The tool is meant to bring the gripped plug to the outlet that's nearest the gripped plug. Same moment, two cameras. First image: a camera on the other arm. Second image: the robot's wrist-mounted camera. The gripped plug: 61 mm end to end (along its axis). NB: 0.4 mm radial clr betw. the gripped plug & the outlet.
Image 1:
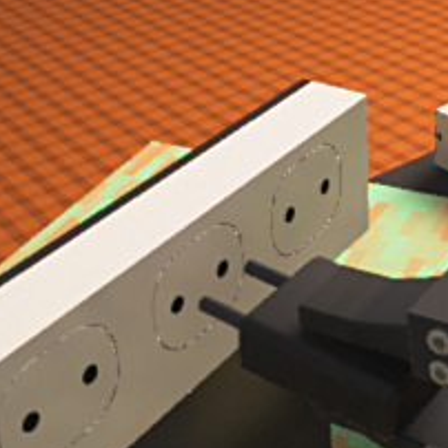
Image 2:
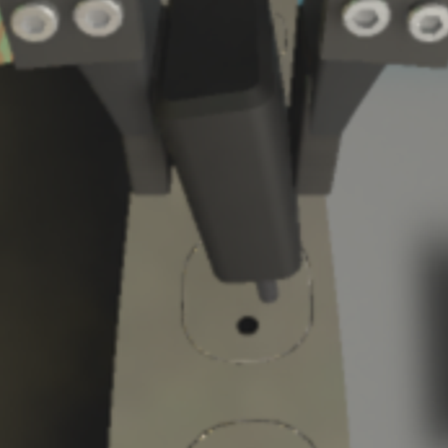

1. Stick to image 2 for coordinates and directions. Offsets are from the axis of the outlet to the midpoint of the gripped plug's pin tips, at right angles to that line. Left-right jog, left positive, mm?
5.3 mm

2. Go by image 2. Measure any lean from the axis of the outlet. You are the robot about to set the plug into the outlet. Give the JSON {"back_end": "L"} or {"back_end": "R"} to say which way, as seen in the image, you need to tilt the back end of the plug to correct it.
{"back_end": "R"}

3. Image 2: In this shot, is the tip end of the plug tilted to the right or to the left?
It's tilted to the right.
